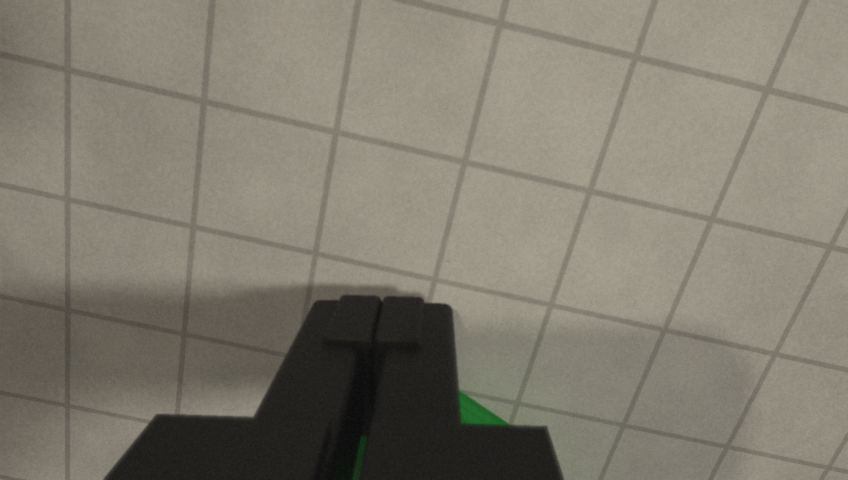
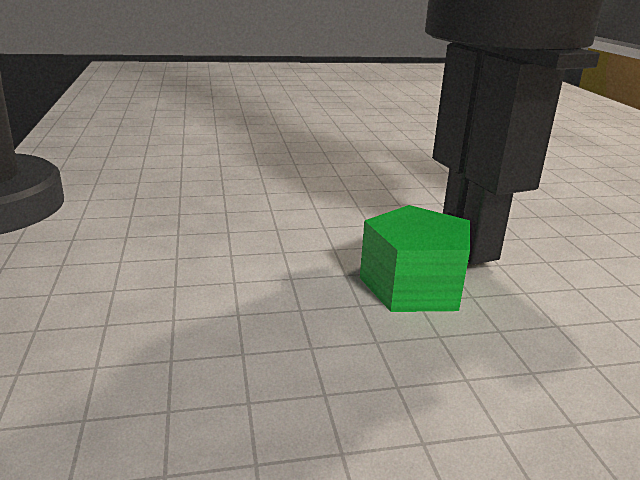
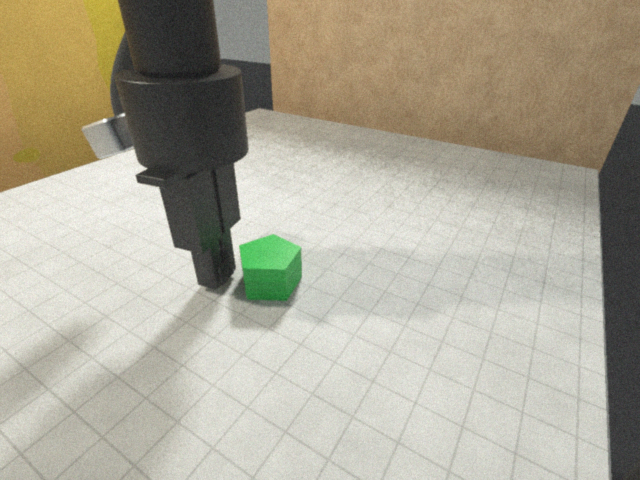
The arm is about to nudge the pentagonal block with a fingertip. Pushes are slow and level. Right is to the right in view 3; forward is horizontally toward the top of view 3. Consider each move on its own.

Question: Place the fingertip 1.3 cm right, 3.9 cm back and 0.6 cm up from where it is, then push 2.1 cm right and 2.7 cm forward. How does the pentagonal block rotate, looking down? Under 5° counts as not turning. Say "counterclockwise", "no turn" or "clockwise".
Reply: no turn

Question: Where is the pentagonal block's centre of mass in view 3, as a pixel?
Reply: [269, 267]

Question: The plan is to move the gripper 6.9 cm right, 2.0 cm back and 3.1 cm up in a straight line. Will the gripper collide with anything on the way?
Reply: Yes
